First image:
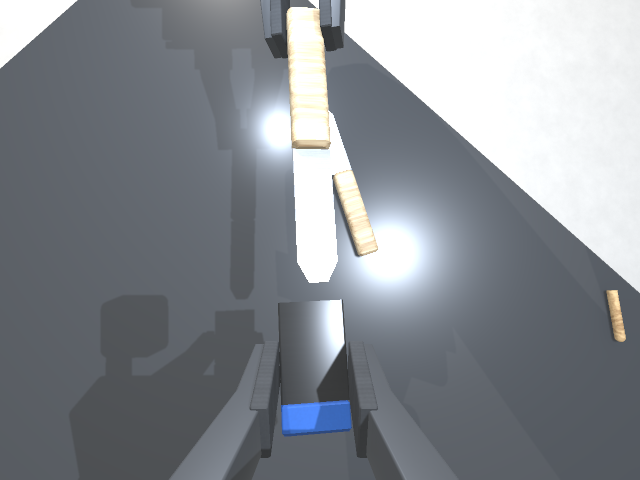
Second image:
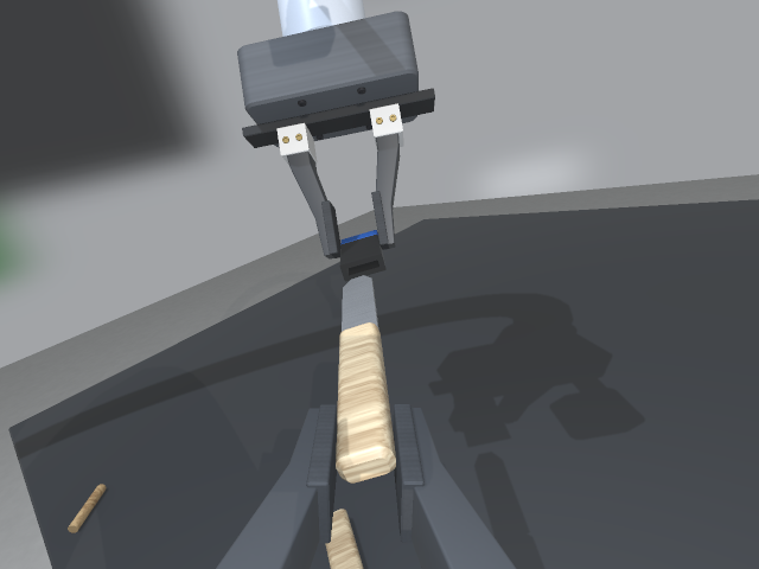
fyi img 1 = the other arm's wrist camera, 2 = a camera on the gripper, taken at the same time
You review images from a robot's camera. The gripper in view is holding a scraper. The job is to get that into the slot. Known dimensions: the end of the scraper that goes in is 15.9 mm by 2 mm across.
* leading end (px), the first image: (318, 282)
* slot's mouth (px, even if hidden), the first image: (309, 301)
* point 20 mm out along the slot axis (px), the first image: (307, 249)
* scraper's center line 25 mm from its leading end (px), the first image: (315, 220)
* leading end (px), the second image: (357, 278)
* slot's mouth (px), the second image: (363, 267)
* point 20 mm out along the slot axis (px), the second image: (364, 282)
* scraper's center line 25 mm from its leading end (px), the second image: (358, 299)
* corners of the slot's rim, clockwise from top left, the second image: (346, 268), (377, 259), (379, 266), (348, 275)
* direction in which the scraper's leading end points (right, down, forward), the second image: [-0.05, -0.44, 0.90]
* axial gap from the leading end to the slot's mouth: 7.4 mm
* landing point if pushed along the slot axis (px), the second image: (357, 272)
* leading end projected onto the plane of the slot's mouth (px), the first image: (319, 301)

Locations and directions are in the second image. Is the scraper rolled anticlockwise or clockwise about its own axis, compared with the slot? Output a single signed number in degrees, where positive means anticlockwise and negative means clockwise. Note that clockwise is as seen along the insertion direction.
3

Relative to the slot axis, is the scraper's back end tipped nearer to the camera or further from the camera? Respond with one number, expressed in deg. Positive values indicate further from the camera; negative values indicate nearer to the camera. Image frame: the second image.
1

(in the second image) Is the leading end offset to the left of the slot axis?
yes

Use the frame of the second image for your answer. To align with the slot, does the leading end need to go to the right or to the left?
right

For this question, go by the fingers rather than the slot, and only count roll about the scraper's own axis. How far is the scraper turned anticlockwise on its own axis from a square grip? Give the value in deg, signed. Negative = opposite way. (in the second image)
19

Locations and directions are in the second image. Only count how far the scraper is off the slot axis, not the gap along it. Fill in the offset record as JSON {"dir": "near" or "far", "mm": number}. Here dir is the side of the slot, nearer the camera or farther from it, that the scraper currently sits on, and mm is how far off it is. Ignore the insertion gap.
{"dir": "far", "mm": 2.7}

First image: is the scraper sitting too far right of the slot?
yes

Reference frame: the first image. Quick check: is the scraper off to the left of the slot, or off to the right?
It's off to the right.
